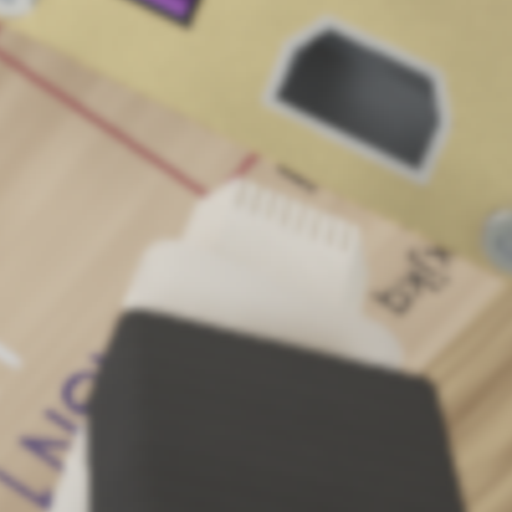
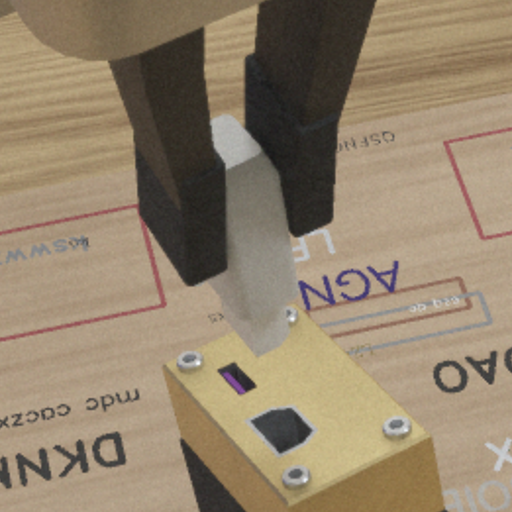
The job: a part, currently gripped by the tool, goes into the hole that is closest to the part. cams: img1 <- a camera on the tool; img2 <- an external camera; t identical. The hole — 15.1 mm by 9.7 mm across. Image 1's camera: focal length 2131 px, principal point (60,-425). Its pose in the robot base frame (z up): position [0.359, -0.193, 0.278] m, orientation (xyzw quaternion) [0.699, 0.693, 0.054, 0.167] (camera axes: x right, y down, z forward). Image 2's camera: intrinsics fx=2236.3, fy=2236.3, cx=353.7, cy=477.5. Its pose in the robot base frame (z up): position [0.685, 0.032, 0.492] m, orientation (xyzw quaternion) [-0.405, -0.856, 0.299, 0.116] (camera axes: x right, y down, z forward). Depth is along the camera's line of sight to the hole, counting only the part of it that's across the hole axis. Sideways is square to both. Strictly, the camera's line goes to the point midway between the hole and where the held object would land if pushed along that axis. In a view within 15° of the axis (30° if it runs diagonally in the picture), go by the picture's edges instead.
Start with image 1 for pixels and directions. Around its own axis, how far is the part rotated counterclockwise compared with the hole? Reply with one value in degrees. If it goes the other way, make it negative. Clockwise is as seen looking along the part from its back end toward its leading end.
0

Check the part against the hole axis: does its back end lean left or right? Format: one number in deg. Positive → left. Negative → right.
-9
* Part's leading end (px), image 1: (278,245)
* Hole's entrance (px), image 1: (363,93)
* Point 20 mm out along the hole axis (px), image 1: (305,197)
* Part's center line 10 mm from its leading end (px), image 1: (259,322)
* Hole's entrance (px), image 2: (283,428)
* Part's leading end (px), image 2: (259,329)
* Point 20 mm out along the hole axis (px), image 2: (266,358)
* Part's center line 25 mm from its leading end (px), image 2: (242,245)
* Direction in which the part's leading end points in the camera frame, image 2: [0.11, 0.65, 0.75]
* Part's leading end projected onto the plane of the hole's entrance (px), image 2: (283,428)
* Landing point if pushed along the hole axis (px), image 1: (363,93)
